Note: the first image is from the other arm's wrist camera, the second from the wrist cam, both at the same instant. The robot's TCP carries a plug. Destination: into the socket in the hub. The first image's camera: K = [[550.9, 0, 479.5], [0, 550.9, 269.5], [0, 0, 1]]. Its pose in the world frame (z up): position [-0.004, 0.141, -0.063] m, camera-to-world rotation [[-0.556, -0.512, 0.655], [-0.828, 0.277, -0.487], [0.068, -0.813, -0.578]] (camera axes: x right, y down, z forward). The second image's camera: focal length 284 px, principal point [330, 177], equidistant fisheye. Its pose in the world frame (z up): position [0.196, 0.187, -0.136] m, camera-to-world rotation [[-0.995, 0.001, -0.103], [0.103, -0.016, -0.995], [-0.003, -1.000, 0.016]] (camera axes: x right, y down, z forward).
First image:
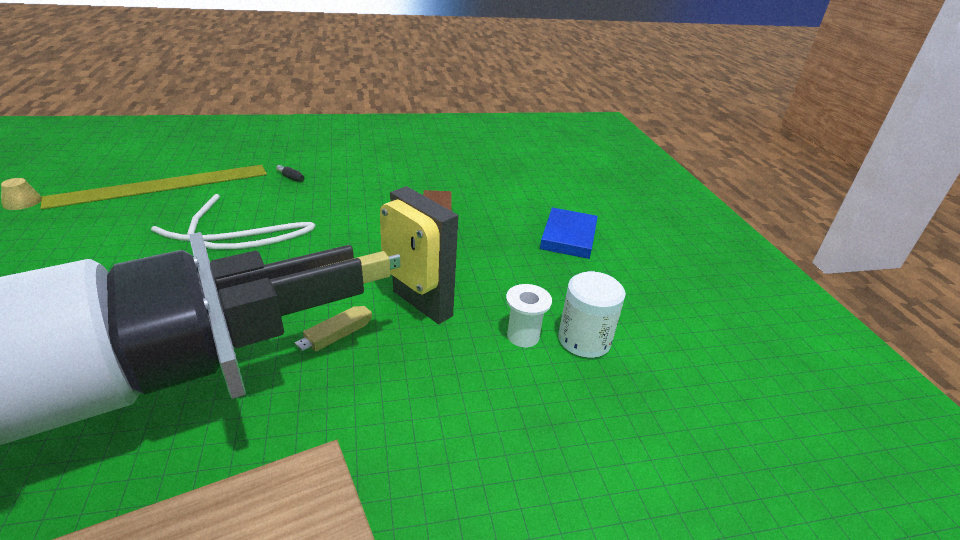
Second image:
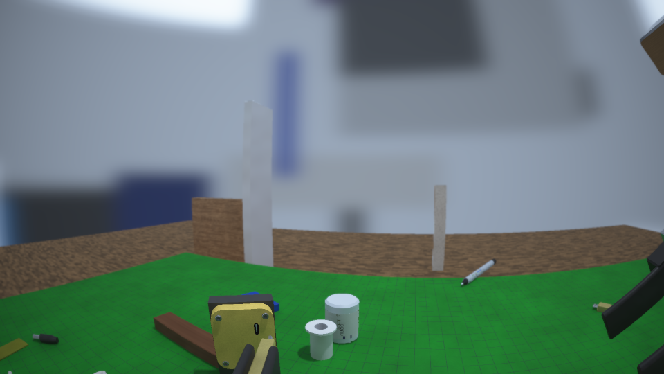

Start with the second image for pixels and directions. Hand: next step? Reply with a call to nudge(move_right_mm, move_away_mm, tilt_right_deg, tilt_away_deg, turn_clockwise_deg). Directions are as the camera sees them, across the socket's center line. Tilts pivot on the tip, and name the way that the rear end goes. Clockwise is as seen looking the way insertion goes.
nudge(-7.3, -1.4, 17, 0, 0)
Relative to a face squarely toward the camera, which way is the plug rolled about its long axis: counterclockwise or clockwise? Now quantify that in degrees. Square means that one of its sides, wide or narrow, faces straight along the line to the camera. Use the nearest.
18 degrees counterclockwise
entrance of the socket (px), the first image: [413, 243]
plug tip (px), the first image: [399, 260]
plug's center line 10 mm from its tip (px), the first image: [382, 265]
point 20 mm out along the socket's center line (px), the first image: [384, 256]
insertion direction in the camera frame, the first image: [0.69, -0.38, 0.61]
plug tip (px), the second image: [270, 340]
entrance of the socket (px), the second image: [256, 328]
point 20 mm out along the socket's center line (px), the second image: [259, 344]
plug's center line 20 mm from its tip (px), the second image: [264, 359]
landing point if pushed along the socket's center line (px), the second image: [267, 329]
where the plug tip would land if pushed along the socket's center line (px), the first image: [421, 250]
